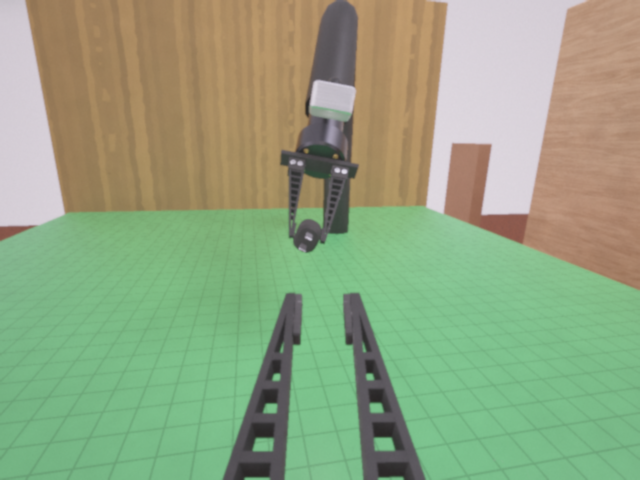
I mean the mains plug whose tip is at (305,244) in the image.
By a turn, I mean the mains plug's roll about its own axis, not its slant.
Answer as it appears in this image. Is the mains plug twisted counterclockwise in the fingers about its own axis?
No
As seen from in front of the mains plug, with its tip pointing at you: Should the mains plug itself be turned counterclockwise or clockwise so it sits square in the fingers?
Counterclockwise
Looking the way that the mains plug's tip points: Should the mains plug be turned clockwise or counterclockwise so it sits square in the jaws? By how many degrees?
Clockwise, 17.3 degrees
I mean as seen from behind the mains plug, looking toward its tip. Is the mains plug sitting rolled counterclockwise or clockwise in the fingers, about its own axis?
Counterclockwise
